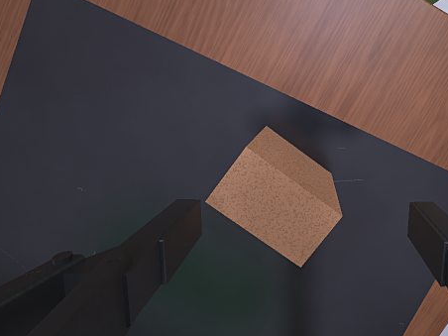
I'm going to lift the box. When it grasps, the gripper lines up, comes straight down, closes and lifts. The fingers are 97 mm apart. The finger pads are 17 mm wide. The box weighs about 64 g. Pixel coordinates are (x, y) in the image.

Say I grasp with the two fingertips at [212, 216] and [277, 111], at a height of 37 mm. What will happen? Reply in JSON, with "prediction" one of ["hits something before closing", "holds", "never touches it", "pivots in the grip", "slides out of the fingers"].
{"prediction": "holds"}
